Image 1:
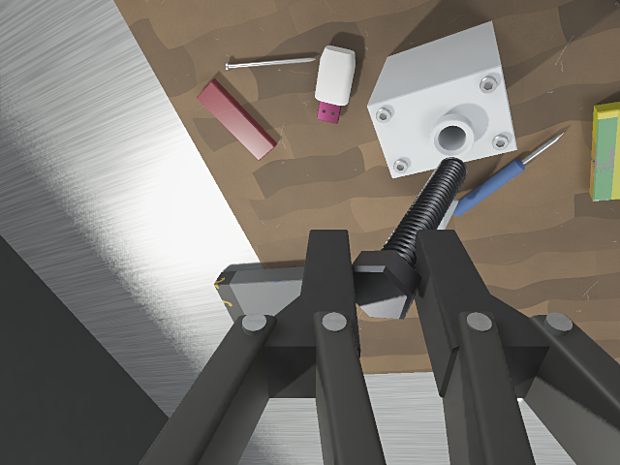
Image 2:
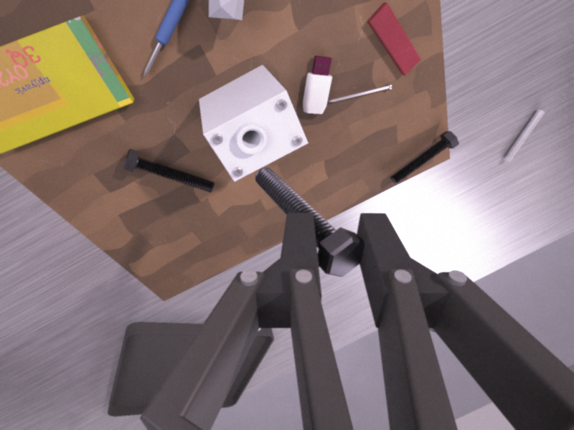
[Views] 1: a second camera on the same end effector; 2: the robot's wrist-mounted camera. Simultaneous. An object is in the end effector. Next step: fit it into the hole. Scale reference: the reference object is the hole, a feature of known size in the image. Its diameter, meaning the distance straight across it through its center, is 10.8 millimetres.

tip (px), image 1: (453, 169)
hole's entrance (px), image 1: (451, 140)
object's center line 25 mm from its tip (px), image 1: (430, 207)
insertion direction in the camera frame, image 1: [0.25, -0.59, 0.77]
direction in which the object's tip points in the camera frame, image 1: [0.49, -0.54, 0.69]
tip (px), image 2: (263, 175)
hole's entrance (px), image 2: (251, 140)
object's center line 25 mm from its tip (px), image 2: (288, 200)
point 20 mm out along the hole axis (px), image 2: (258, 155)
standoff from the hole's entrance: 32.7 mm
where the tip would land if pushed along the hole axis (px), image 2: (252, 148)
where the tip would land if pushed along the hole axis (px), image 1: (454, 128)
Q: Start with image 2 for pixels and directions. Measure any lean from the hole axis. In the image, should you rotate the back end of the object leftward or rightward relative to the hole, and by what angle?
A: Leftward, 14°
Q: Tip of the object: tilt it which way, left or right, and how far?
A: 14° to the right
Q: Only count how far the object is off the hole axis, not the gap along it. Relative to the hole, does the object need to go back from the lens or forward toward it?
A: Forward toward the lens, 4.5 mm.
